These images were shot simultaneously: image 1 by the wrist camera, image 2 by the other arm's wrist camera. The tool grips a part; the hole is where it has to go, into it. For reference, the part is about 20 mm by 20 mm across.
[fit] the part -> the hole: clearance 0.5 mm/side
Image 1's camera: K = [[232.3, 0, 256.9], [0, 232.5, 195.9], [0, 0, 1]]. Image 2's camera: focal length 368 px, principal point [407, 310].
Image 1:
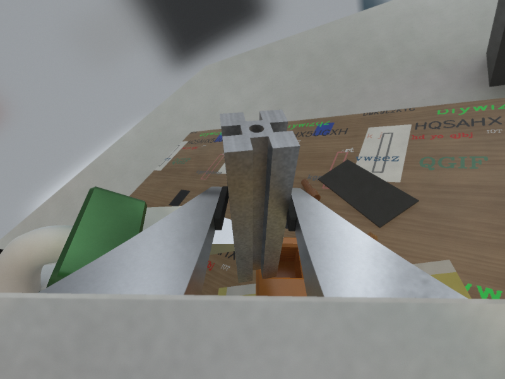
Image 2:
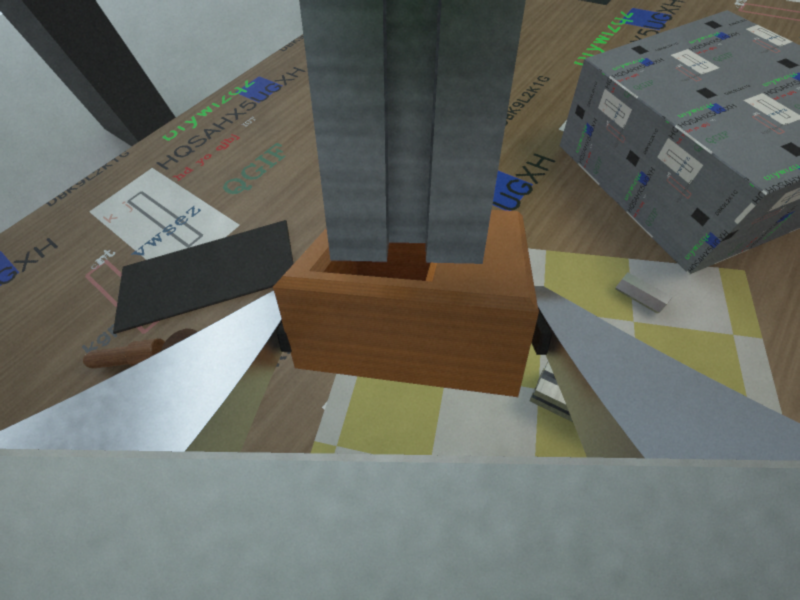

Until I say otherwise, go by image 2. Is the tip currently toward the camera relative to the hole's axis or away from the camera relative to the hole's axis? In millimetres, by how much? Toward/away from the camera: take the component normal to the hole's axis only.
19.3 mm toward
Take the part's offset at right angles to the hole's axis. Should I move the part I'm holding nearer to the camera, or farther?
I should move it farther.
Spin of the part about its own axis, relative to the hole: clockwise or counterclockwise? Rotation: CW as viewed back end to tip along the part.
counterclockwise
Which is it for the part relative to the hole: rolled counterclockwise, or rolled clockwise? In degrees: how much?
10° counterclockwise
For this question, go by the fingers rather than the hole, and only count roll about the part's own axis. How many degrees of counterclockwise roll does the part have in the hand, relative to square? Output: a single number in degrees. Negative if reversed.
10
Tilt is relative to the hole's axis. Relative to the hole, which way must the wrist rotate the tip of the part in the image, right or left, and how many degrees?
Right, 2 degrees
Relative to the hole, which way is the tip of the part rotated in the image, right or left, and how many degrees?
Left, 2 degrees
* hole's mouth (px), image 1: [283, 260]
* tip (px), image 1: [254, 262]
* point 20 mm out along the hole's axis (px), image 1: [287, 241]
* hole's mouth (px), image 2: [383, 247]
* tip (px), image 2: [407, 229]
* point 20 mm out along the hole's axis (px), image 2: [378, 148]
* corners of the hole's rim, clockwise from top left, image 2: [352, 225], [438, 231], [424, 276], [319, 267]
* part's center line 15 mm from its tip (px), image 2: [409, 120]
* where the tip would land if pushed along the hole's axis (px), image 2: [408, 297]
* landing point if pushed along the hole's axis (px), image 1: [254, 273]
